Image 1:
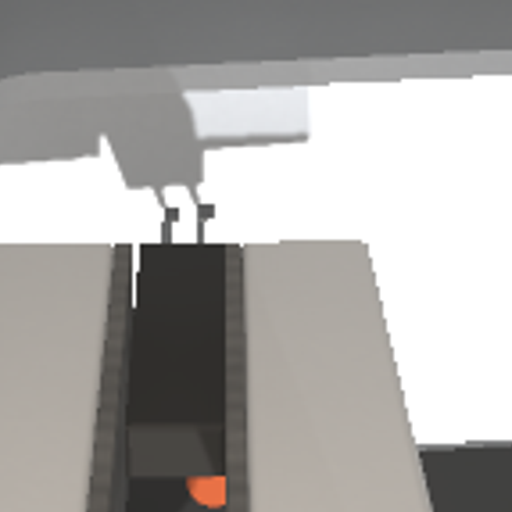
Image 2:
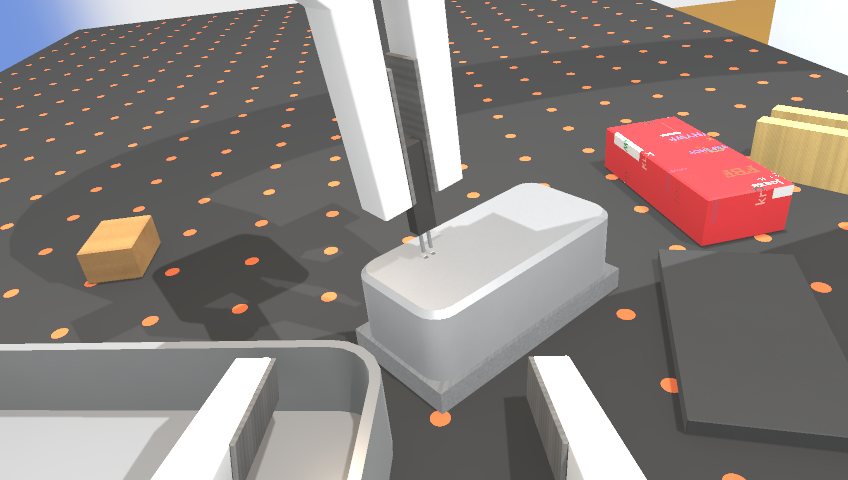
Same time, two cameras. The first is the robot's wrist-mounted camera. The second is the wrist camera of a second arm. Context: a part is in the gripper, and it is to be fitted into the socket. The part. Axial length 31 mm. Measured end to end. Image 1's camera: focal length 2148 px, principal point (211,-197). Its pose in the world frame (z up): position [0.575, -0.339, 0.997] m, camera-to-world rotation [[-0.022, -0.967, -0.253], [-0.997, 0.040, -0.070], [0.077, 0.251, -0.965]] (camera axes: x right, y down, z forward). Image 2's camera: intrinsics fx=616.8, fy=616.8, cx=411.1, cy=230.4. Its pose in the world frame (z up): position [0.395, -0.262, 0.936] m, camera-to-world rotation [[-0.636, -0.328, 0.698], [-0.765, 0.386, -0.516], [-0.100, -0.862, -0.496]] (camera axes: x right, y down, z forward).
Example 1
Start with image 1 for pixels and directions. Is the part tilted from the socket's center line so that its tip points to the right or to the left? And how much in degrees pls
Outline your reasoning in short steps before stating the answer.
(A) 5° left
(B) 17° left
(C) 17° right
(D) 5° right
Tip at (183,224)
30 mm back along its center line: (175,442)
If it were straight, that would be at (215,441)
The difference has a component of 39.5 px to the left
At about 16.48 px/mm, that's 39.5 / 16.48 = 2.4 mm
Its rear end leans asin(2.4 / 30) = 5° that way, so its tip points to the right
Answer: D
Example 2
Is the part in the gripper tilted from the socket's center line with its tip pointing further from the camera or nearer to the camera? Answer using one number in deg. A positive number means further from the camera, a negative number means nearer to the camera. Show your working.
If it were straight, the part would be seen about 26° from end-on
It's seen about 26° from end-on
Its rear end leans 26 - 26 = 0°
Answer: 0
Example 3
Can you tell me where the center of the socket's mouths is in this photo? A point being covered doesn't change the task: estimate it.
(188,213)
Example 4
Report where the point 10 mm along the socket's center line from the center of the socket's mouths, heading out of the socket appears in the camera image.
(198,274)
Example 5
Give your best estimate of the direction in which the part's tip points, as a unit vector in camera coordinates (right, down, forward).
[0.00, -0.25, 0.97]
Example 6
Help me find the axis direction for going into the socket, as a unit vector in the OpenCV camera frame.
[-0.08, -0.25, 0.96]
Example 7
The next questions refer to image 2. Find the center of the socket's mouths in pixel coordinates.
(429,254)
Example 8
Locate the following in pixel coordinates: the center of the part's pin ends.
(427,249)
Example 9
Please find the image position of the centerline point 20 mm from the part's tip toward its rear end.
(415,183)
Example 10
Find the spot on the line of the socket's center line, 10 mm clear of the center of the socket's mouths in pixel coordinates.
(426,222)
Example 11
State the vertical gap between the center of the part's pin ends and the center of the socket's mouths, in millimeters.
1.9
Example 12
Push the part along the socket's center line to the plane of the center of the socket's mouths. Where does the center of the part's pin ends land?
(427,255)
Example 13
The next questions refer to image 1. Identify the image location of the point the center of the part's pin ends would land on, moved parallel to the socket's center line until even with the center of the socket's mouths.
(182,213)
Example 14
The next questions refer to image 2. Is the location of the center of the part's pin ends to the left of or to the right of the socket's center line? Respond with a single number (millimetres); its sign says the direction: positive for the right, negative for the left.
-0.4
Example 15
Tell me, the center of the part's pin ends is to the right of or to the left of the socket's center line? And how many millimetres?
0.4 mm left
